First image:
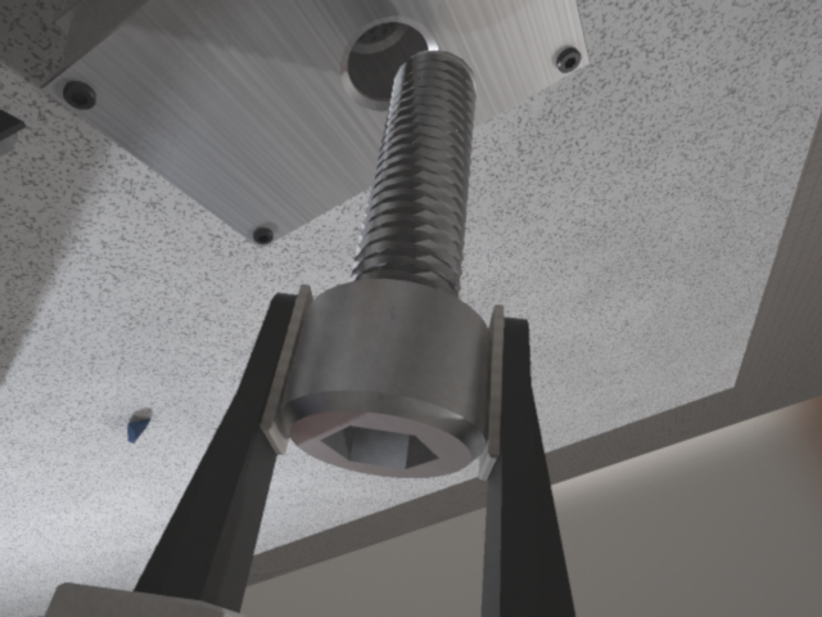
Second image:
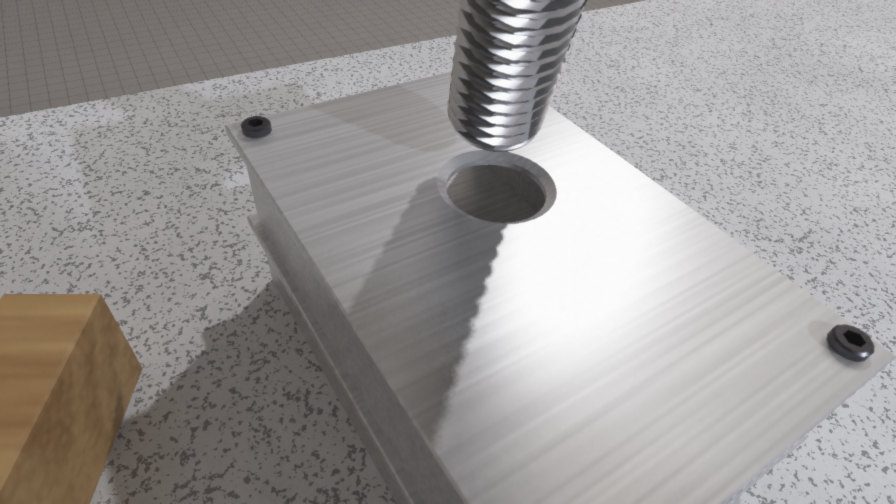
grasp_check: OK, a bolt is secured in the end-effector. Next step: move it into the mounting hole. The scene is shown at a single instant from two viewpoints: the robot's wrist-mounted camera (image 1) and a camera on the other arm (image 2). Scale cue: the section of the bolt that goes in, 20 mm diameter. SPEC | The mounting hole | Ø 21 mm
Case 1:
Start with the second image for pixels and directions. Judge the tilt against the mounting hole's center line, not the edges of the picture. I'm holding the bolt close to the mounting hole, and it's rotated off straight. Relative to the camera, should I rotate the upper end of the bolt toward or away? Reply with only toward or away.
away
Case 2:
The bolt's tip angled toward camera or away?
away
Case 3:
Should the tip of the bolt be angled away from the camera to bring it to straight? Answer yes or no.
no
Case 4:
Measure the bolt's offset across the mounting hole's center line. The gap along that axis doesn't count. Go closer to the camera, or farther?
Closer.
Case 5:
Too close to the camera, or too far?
Too far.
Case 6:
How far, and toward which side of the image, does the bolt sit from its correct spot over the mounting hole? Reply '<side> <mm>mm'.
left 2.7mm
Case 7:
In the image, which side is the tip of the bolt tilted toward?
Left
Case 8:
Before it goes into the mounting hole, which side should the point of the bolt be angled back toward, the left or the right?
It should be angled back toward the right.
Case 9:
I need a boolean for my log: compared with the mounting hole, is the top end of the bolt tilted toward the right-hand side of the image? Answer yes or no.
yes
